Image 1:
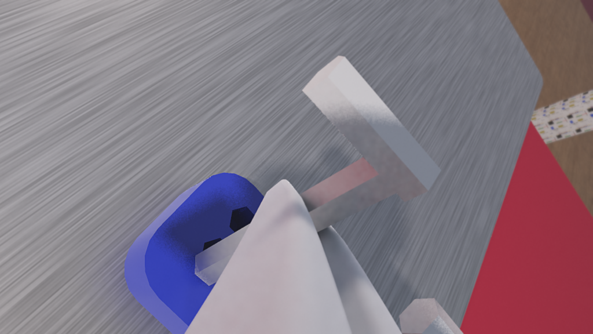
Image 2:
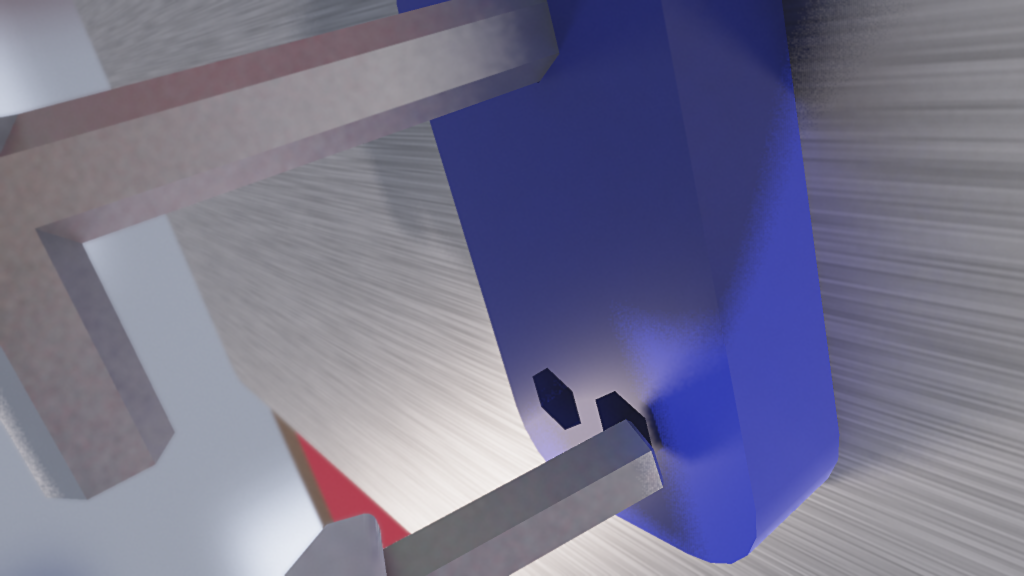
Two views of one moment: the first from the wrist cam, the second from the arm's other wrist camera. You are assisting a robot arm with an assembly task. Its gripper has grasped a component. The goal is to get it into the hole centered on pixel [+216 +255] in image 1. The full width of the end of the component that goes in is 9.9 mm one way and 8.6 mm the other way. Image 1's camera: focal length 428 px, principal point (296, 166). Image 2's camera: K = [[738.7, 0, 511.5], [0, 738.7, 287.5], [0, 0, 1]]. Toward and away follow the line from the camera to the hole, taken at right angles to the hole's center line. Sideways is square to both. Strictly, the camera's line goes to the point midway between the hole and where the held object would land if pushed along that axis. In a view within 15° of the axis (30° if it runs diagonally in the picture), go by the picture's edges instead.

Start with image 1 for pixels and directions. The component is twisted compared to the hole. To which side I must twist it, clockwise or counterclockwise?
Clockwise
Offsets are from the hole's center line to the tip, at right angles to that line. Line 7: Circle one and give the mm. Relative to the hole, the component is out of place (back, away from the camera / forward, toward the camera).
Forward, toward the camera, 4.6 mm
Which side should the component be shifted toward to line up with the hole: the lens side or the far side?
the far side
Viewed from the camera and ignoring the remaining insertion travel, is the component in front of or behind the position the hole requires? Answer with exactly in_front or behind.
in_front
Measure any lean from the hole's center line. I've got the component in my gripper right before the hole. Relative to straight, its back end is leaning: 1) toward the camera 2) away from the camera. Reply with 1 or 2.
2
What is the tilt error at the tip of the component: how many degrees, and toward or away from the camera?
10.2° toward the camera
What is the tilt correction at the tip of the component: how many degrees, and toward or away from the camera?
10.2° away from the camera
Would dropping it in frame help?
No
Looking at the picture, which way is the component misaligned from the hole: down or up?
Down
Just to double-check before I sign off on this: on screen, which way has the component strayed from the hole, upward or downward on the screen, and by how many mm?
Downward, 2.7 mm
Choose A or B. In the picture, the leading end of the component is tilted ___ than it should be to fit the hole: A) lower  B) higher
A
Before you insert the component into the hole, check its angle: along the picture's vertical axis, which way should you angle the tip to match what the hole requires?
Up
